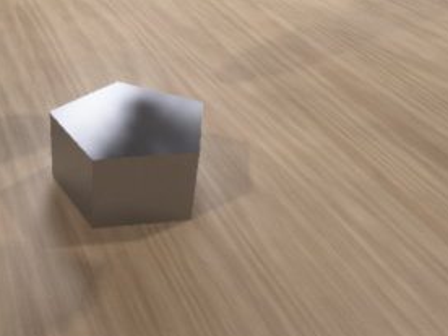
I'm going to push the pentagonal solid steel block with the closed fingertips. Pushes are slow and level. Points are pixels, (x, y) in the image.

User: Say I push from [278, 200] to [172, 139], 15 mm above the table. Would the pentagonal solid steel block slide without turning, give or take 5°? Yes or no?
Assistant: No
